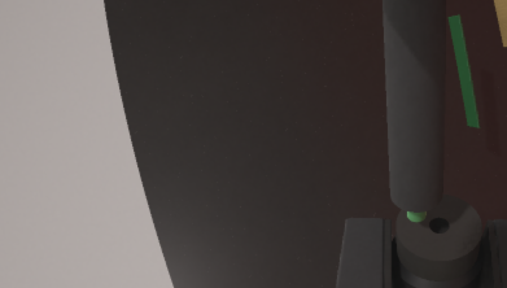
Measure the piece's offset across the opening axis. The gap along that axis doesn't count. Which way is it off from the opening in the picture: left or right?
Left

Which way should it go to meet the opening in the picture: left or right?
Right

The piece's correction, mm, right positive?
4.6 mm

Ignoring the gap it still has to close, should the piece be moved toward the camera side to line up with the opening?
No

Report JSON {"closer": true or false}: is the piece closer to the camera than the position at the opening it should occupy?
{"closer": true}

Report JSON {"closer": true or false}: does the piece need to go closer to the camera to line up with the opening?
{"closer": false}
